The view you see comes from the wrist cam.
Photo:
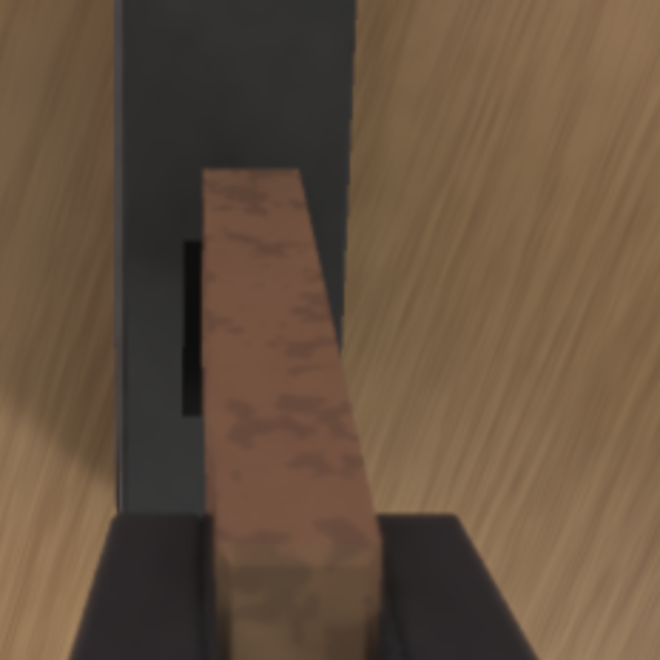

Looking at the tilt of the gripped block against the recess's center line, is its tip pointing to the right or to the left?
right

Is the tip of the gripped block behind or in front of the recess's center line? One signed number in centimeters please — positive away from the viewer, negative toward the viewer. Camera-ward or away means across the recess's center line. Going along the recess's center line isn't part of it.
-1.03

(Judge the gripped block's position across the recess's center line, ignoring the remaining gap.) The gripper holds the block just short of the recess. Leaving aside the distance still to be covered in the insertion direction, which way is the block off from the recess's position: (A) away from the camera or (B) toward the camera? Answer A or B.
B

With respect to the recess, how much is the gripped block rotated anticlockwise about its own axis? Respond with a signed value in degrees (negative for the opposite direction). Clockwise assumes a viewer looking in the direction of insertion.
+1

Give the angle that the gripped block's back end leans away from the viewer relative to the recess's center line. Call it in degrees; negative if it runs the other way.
-2

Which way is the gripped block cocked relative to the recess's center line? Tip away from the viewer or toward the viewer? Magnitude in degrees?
away, 2°

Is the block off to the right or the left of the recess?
It's off to the right.
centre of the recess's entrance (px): (231, 329)
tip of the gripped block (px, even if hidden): (249, 258)
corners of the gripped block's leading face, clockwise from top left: (211, 174), (288, 174), (285, 339), (210, 339)
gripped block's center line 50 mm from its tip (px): (274, 494)
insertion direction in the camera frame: [-0.06, -0.28, 0.96]
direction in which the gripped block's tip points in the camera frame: [0.00, -0.27, 0.96]
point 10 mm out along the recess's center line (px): (239, 368)

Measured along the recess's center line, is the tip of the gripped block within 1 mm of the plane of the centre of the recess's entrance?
no
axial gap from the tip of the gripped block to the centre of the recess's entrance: 0.45 cm
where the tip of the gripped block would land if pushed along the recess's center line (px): (244, 242)
